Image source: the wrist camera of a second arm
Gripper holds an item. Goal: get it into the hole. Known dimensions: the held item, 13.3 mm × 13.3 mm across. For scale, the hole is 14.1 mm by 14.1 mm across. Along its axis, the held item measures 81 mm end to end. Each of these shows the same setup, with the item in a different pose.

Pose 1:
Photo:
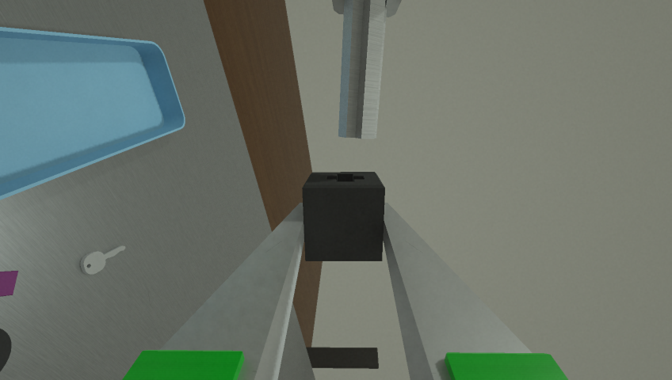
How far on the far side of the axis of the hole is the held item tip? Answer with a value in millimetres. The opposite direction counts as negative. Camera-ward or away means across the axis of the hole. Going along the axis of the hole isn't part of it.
0
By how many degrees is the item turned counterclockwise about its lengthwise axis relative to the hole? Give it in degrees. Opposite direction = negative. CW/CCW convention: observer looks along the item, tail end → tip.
+31
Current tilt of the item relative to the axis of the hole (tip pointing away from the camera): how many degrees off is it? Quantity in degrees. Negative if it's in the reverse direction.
0
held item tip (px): [357, 137]
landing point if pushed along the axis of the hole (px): [356, 177]

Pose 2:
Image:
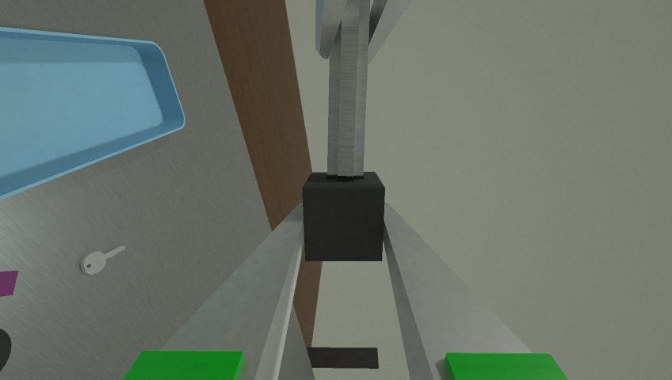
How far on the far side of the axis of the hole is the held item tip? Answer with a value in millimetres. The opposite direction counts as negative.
-2
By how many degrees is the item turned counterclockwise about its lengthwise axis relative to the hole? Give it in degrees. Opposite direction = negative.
+1
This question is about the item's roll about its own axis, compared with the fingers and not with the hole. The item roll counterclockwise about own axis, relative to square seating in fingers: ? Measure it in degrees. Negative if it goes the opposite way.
-29
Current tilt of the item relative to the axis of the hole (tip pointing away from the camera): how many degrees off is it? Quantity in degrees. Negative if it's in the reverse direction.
-7
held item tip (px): [344, 174]
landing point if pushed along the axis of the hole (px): [344, 178]

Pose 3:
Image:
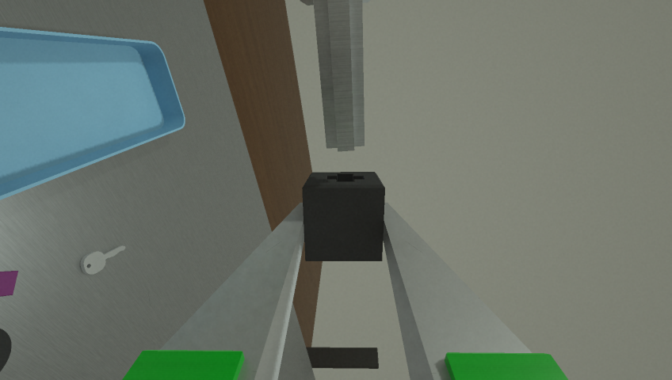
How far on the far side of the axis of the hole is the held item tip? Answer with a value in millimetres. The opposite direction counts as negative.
-5
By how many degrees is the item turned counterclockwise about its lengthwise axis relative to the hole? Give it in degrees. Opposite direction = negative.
+2
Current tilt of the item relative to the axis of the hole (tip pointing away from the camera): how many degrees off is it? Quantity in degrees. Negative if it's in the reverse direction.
+13
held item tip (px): [345, 144]
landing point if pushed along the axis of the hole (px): [345, 180]

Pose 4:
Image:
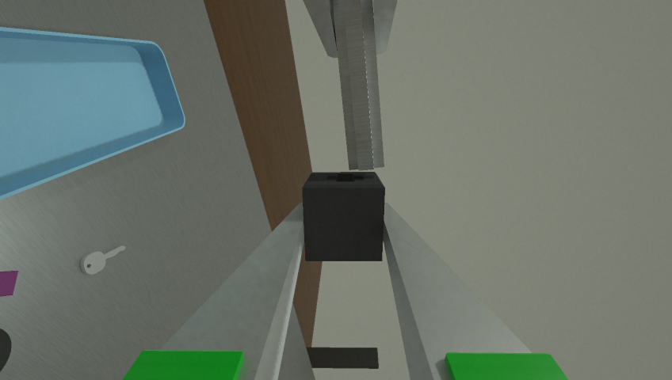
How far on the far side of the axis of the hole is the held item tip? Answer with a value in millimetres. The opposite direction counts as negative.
+1
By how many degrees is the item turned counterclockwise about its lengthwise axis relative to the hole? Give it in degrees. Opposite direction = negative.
-7
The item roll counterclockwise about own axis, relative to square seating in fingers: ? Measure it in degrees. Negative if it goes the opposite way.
+4
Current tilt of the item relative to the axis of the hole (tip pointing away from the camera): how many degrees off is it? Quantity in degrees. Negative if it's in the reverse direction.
-3
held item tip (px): [366, 167]
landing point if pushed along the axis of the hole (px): [366, 176]

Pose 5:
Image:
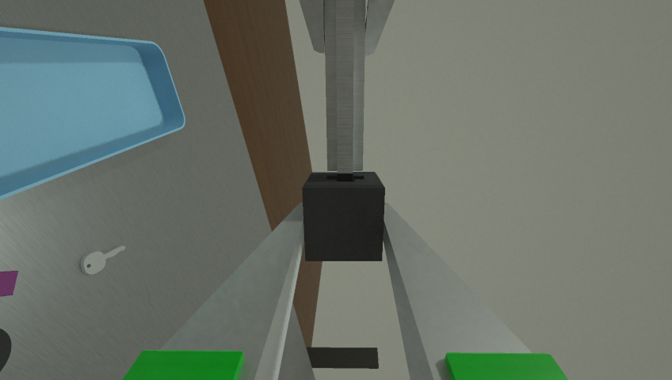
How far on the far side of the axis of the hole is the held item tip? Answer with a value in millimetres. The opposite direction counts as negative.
0
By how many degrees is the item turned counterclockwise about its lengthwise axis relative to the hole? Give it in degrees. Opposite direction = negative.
0
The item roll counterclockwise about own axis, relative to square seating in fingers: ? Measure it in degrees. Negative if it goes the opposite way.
0
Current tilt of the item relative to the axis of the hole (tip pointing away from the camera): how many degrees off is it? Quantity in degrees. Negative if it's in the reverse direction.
0
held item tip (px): [345, 169]
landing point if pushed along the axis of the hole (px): [345, 177]

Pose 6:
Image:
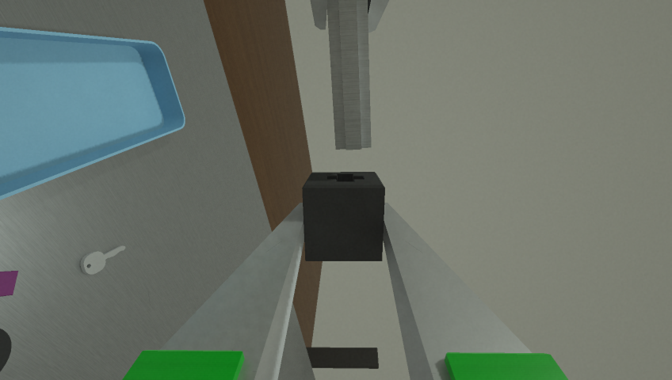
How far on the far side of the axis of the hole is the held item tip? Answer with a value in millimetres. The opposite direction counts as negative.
+2
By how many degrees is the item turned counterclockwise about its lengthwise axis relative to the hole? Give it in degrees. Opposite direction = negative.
0
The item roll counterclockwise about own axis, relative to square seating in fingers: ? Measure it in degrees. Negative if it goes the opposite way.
-9
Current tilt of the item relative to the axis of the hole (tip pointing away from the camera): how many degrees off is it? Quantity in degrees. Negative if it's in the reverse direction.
0
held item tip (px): [353, 147]
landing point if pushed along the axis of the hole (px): [352, 176]

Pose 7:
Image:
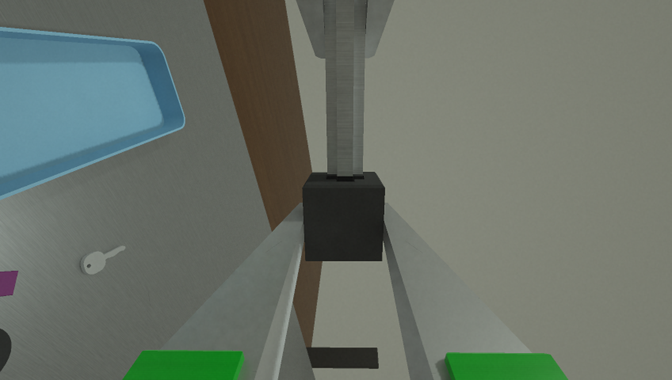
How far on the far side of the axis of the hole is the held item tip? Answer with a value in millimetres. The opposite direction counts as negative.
0
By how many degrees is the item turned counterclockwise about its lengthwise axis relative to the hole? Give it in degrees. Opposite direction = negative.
0
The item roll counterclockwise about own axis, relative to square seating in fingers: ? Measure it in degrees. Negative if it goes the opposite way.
0
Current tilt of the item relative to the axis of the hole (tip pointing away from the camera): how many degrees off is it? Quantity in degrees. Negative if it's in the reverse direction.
0
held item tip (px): [345, 172]
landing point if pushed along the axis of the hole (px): [345, 177]

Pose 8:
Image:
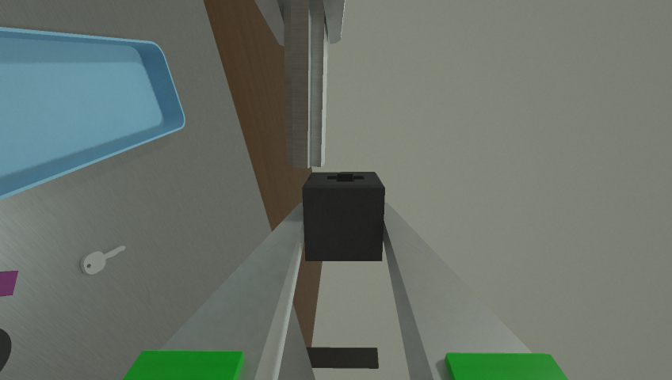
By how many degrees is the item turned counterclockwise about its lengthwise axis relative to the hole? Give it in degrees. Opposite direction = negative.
-10
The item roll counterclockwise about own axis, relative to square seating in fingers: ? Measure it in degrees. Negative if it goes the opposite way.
-3
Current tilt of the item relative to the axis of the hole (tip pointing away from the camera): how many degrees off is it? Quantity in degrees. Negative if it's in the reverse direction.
+3
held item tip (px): [305, 164]
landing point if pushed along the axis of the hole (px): [306, 177]
